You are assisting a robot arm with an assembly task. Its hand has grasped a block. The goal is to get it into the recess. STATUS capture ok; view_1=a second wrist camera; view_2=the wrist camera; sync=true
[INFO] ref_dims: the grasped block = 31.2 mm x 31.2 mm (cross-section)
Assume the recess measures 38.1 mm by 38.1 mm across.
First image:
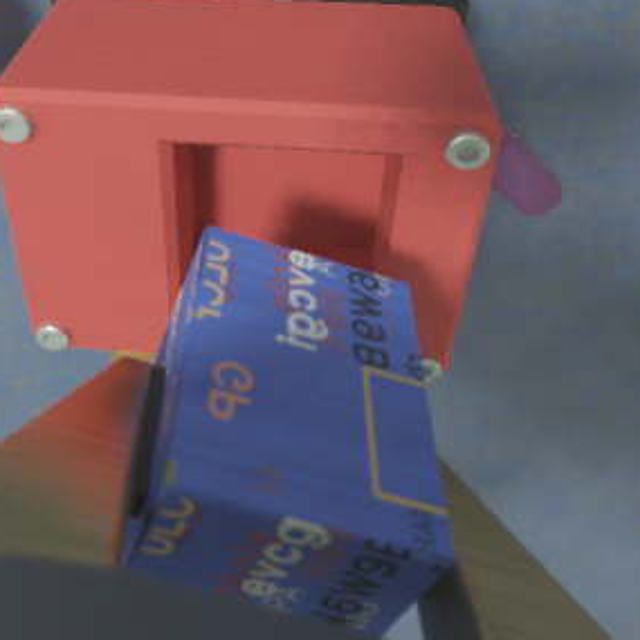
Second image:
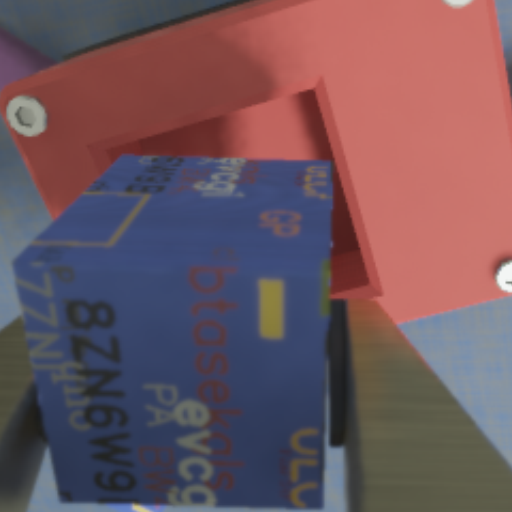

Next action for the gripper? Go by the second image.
Twist the block 17° counterclockwise, as seen from its tail end. Then push it straight in.
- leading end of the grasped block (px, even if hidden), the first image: [273, 321]
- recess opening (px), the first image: [281, 243]
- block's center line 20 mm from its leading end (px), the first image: [268, 437]
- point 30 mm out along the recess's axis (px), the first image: [272, 391]
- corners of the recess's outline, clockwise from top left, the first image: [170, 149], [404, 163], [379, 326], [179, 310]
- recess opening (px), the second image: [242, 223]
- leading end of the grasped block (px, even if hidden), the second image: [232, 253]
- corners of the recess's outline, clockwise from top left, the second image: [101, 152], [313, 89], [371, 288], [182, 337]
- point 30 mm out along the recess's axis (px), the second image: [219, 297]
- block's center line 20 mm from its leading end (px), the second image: [211, 313]
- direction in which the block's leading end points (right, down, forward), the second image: [0.01, -0.45, 0.89]
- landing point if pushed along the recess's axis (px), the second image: [243, 218]
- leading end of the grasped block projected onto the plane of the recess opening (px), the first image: [278, 247]
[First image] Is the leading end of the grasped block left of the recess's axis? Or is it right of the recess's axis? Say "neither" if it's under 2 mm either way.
neither
